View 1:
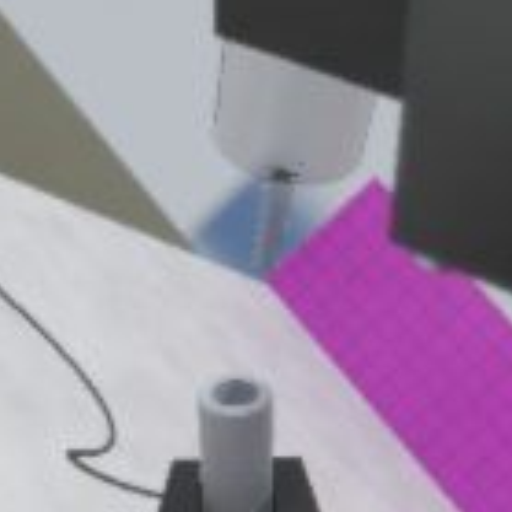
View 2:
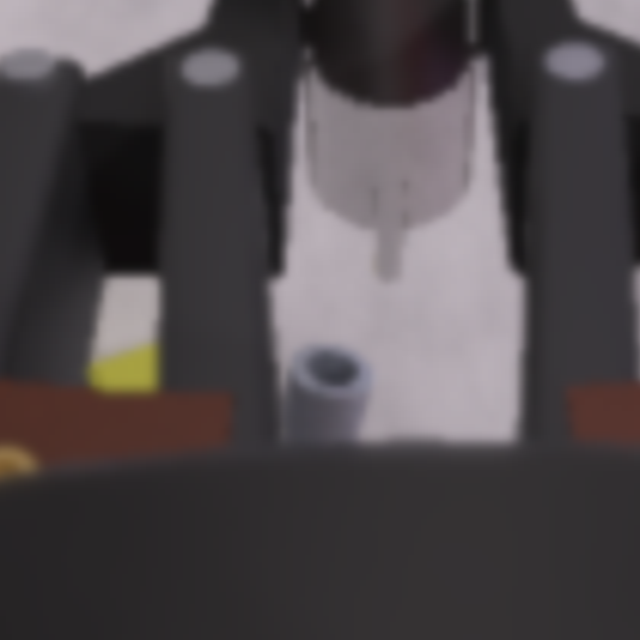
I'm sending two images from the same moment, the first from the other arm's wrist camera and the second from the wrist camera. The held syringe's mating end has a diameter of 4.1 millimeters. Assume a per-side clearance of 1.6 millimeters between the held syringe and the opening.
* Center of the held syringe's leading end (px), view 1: (264, 265)
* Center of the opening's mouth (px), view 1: (235, 392)
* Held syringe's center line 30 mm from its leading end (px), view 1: (298, 81)
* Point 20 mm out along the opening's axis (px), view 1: (232, 270)
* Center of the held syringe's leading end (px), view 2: (389, 272)
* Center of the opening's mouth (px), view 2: (332, 368)
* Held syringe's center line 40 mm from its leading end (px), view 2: (390, 59)
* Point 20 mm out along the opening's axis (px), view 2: (358, 256)
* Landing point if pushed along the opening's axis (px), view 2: (361, 385)
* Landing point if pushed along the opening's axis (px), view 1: (265, 387)
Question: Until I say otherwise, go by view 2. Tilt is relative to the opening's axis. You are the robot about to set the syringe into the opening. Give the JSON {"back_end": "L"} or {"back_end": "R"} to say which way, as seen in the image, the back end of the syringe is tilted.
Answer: {"back_end": "L"}
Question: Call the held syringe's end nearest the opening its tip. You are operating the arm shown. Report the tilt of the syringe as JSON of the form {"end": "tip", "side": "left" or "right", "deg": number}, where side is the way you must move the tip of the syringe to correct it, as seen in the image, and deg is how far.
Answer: {"end": "tip", "side": "left", "deg": 8}
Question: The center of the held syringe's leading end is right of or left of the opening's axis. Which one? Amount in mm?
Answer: Right, 4.2 mm
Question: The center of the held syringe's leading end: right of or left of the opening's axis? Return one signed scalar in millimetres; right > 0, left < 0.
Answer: 4.2
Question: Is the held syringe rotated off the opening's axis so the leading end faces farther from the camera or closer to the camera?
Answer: Farther
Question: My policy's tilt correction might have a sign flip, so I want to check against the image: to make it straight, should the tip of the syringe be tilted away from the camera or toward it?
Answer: The tip should be tilted toward the camera.
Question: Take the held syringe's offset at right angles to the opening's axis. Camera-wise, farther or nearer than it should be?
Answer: Nearer
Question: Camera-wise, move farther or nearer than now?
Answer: Farther
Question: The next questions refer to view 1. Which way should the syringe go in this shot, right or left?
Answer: It should go left.
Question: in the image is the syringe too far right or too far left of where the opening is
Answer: too far right
